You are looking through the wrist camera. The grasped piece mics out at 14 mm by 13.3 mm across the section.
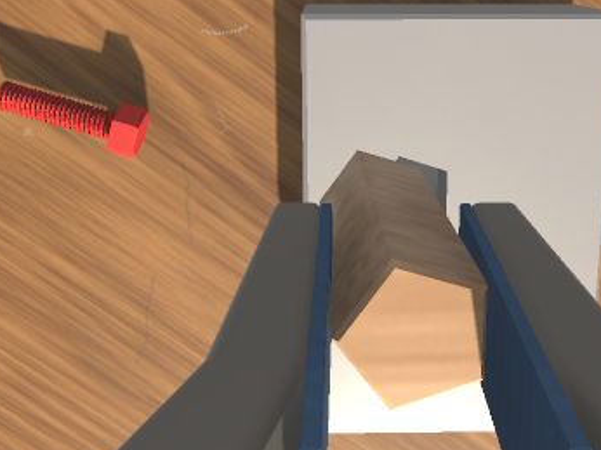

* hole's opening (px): (411, 195)
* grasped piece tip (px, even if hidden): (373, 198)
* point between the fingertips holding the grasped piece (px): (394, 255)
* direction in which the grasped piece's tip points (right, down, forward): [-0.06, -0.19, 0.98]
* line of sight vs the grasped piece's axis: 20°
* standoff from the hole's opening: 25.6 mm
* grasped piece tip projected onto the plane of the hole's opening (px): (365, 147)
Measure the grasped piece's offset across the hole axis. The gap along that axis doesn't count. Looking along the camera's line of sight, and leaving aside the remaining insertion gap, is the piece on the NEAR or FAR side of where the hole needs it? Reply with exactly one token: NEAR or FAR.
NEAR
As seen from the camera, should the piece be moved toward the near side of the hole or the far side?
far
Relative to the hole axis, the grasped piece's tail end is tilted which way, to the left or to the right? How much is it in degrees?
3° right
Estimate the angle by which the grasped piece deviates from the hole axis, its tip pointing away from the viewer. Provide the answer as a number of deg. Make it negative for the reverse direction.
0
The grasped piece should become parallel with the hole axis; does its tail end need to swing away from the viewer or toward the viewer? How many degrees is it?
0°
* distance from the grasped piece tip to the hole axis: 12.0 mm
